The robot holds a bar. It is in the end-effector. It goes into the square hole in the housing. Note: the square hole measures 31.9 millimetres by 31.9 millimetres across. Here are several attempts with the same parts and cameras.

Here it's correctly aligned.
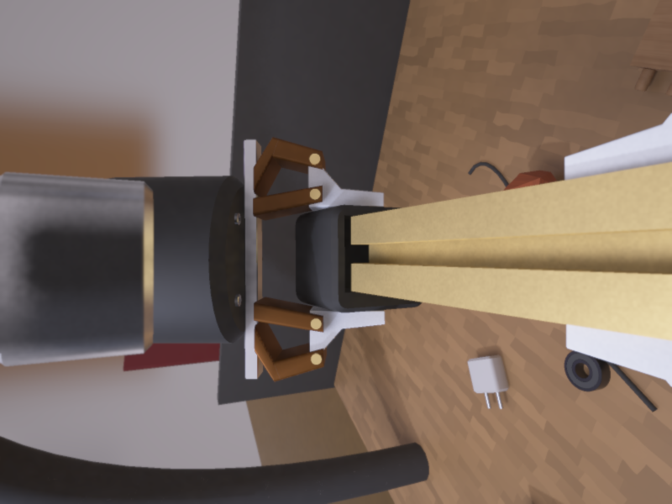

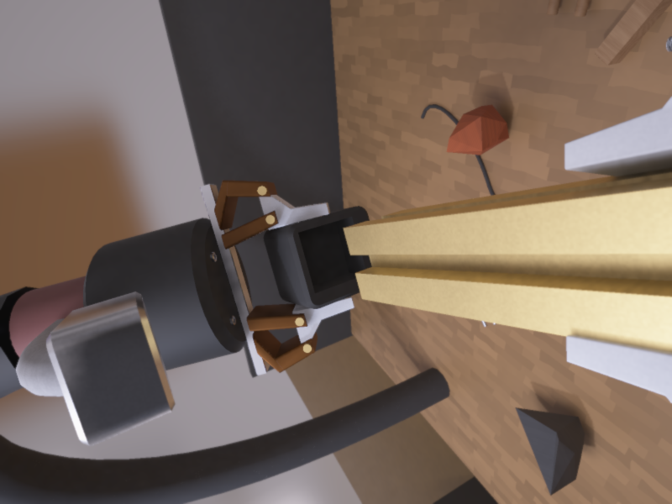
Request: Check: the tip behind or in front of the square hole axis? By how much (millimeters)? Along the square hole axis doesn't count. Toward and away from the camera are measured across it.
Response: Behind, 0.2 mm
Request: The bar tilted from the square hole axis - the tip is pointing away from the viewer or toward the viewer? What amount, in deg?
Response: 0.0°
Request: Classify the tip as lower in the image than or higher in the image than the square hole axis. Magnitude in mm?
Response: Higher, 0.2 mm
